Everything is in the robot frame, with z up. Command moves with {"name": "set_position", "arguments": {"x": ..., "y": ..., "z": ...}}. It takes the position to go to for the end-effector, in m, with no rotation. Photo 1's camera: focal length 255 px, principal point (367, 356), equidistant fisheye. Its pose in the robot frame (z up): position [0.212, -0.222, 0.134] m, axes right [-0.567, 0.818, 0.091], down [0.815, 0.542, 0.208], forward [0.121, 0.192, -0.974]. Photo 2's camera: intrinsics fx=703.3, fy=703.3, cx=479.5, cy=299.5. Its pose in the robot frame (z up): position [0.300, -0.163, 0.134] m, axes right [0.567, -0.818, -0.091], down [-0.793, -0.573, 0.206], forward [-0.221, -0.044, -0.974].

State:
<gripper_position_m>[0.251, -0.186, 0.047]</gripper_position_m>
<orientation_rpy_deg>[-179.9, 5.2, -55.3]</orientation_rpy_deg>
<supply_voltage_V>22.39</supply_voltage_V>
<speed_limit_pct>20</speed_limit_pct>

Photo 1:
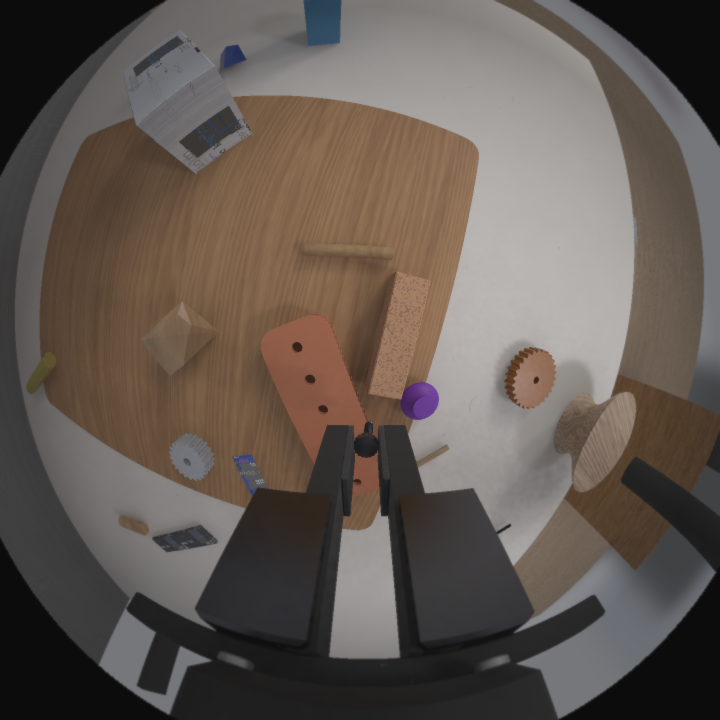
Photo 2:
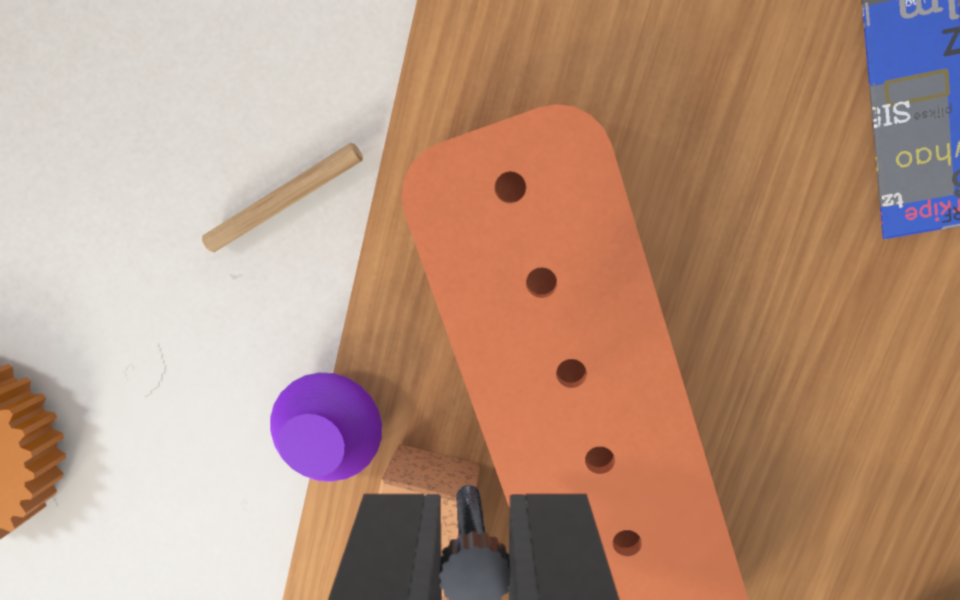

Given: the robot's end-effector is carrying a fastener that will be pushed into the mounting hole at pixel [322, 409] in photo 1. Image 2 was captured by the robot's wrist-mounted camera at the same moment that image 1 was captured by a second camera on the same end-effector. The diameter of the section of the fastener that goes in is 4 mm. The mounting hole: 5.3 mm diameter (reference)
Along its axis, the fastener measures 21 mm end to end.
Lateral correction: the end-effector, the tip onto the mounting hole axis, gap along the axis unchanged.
{"name": "set_position", "arguments": {"x": 0.263, "y": -0.204, "z": 0.047}}
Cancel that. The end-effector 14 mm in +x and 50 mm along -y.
{"name": "set_position", "arguments": {"x": 0.265, "y": -0.236, "z": 0.047}}
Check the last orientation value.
[-179.9, 5.2, -55.3]
